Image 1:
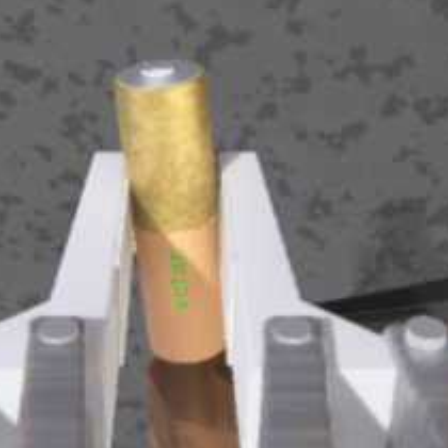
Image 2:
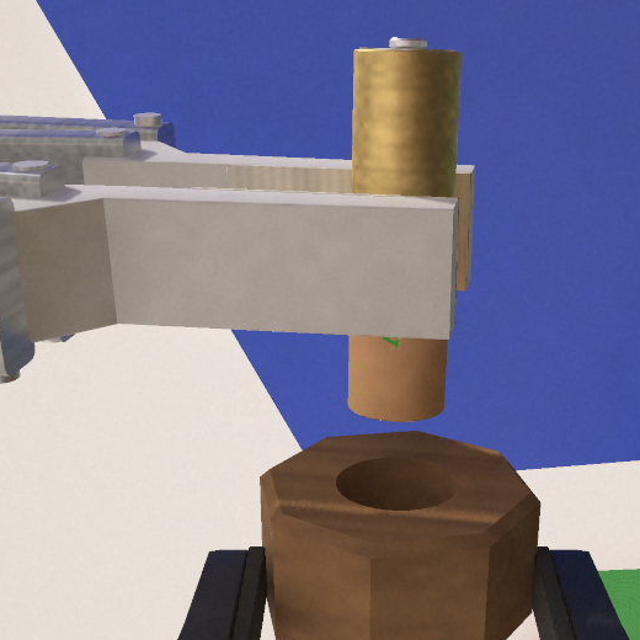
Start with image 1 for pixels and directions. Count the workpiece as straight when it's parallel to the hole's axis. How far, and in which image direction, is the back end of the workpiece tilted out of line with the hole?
3° to the left

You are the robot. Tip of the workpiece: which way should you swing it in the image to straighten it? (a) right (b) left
b

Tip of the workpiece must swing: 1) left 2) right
1

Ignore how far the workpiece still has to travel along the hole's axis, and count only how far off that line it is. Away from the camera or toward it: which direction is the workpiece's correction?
Away from the camera.

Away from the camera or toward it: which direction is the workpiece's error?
Toward the camera.

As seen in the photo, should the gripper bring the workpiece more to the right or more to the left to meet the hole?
It should bring it more to the right.

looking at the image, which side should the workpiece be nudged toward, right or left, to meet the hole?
right

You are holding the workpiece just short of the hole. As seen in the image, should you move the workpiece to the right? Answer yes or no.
Yes
